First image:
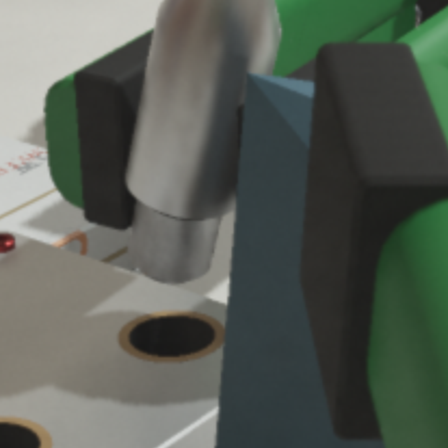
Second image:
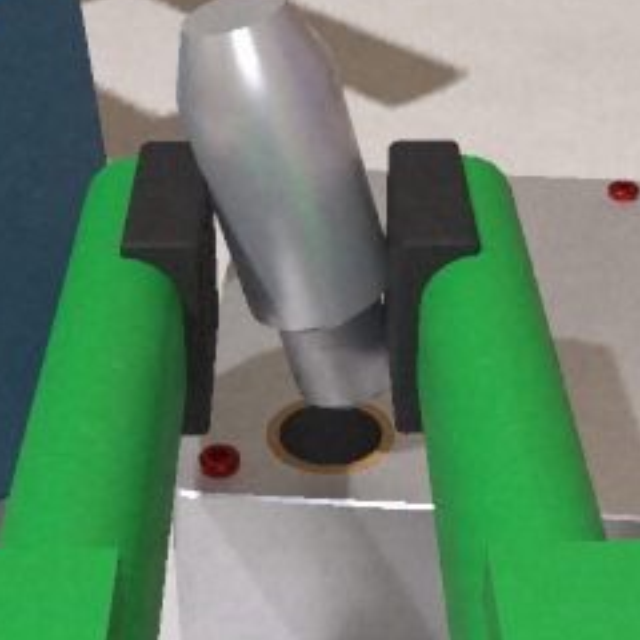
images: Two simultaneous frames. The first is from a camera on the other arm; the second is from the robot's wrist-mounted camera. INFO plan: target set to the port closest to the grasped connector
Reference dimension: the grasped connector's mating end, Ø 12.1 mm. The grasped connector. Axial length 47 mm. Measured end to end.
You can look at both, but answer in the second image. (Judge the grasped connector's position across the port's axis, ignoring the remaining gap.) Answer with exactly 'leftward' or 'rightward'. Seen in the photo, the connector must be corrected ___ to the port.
leftward
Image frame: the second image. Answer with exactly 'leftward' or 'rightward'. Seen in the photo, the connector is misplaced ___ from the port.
rightward
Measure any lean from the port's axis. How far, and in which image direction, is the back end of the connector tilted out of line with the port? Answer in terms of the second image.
15.2° to the left
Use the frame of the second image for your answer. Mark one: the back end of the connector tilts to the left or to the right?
left
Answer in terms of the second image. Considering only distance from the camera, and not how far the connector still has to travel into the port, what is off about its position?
It is too close to the camera
